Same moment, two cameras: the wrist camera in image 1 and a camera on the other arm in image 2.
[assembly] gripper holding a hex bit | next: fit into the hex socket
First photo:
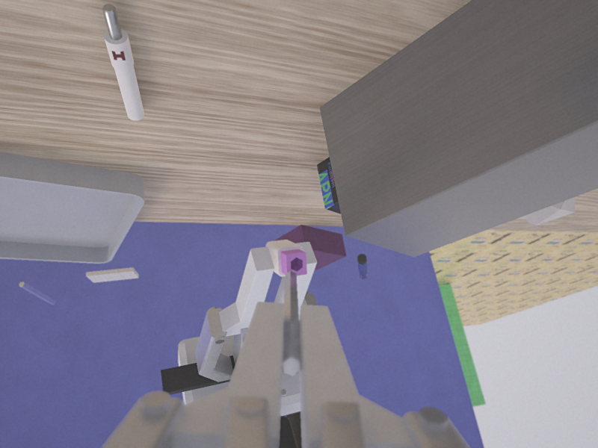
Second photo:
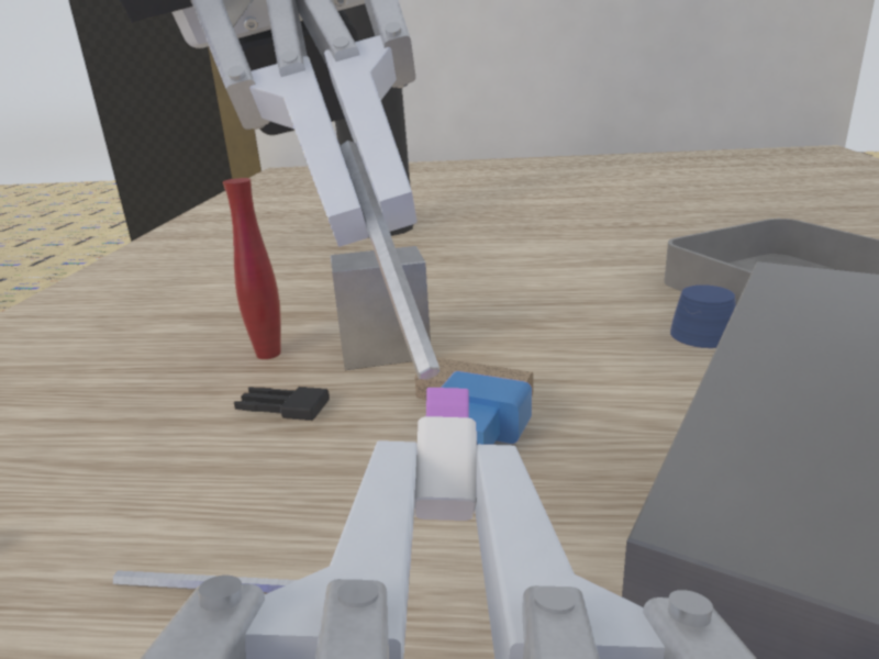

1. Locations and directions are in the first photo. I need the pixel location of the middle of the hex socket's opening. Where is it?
[296, 264]
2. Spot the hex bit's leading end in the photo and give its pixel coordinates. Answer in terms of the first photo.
[291, 276]
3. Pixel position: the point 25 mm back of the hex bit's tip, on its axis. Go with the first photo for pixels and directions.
[291, 298]
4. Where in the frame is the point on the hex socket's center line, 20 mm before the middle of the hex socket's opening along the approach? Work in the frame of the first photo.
[316, 275]
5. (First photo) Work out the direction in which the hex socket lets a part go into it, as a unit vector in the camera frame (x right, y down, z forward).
[-0.35, -0.12, 0.93]
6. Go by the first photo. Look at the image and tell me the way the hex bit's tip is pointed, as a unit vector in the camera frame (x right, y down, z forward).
[-0.02, -0.18, 0.98]
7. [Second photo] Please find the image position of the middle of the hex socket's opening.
[446, 398]
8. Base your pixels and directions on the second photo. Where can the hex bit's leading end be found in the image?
[429, 374]
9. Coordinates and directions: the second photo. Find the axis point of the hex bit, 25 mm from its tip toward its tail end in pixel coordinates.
[396, 282]
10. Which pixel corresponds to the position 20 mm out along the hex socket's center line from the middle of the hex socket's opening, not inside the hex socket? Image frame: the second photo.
[448, 321]
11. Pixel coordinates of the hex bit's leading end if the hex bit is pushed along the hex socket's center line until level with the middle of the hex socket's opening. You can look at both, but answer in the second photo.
[428, 389]
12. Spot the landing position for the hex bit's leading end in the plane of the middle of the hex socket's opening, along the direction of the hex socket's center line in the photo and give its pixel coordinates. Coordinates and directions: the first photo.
[288, 274]
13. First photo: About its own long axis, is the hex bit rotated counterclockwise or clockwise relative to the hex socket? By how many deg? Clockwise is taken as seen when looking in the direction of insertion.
3° counterclockwise
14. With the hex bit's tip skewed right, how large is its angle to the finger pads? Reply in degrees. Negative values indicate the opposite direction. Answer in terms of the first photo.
0
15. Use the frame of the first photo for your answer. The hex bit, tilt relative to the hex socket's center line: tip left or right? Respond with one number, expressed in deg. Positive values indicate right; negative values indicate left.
19
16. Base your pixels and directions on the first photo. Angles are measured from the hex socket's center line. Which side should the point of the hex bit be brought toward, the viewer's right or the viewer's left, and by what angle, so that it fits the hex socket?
The viewer's left, 19°
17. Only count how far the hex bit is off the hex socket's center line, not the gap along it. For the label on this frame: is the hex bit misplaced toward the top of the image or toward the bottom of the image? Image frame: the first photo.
Bottom
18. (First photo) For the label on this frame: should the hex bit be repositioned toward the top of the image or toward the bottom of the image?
Top
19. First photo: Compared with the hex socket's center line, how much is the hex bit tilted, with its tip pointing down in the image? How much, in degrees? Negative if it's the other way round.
-3
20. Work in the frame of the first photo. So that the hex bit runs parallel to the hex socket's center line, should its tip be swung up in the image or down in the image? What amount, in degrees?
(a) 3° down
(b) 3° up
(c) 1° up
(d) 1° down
a
